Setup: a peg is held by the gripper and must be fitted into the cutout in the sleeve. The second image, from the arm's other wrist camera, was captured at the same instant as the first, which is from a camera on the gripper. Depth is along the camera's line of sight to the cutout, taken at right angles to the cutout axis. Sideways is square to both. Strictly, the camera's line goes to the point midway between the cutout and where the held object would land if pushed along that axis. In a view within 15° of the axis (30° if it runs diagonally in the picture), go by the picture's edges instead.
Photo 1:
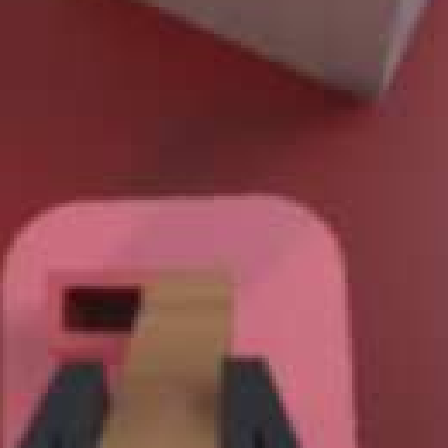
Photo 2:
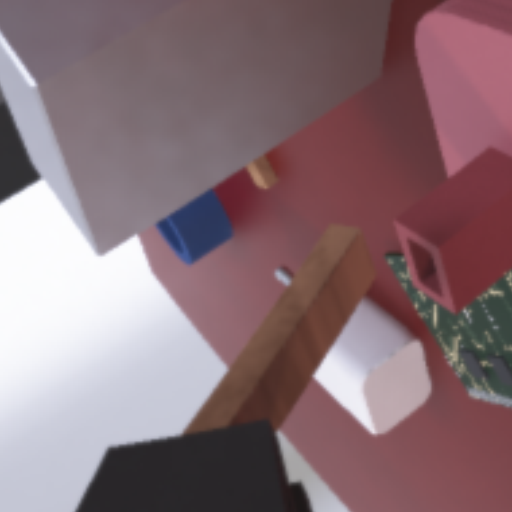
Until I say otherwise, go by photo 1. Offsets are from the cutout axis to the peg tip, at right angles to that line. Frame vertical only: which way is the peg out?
Toward the top

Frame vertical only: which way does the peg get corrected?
Toward the bottom

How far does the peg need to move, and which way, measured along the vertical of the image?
0.6 mm toward the bottom

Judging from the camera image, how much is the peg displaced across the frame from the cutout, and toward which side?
10.6 mm toward the right

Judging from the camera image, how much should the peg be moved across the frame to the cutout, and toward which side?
10.6 mm toward the left

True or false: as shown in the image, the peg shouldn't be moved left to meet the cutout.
False

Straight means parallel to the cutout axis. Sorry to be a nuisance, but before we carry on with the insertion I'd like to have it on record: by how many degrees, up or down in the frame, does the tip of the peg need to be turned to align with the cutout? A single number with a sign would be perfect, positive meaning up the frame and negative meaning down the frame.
-25°
